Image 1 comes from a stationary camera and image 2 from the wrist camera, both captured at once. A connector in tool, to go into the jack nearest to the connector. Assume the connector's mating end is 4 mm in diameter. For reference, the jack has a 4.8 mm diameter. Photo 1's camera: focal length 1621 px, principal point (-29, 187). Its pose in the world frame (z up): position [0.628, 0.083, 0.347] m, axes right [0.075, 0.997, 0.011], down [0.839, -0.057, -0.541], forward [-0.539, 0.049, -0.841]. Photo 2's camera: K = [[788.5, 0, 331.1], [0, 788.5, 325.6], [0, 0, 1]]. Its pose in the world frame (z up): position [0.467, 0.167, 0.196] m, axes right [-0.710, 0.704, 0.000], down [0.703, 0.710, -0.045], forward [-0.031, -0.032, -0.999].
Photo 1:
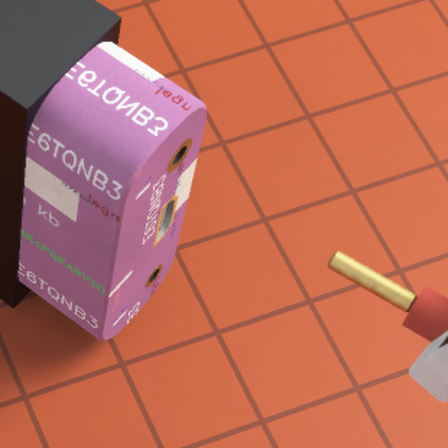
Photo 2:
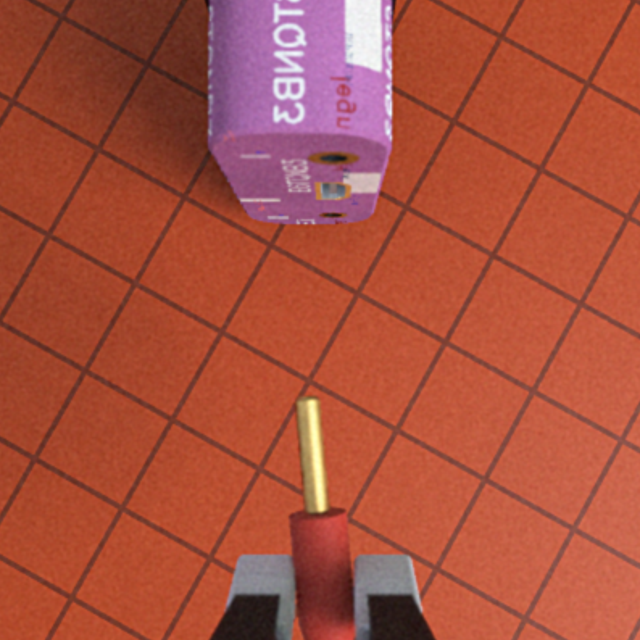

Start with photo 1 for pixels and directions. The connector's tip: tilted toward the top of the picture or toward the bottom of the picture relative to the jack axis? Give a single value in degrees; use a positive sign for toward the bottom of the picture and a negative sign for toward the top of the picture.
4
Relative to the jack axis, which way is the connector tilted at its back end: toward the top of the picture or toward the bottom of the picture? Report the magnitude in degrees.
Up, 4°
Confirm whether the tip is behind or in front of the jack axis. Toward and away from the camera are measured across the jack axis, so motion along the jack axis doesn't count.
In front
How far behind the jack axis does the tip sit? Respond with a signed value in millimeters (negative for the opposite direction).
-7.7
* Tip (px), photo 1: (331, 257)
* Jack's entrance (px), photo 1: (179, 155)
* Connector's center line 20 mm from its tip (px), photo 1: (423, 310)
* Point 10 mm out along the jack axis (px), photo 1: (218, 181)
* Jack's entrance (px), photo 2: (333, 158)
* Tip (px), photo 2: (306, 396)
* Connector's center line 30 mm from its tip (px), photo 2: (324, 592)
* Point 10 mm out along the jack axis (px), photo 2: (333, 218)
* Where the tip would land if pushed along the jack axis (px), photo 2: (307, 147)
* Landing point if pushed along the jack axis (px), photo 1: (171, 150)
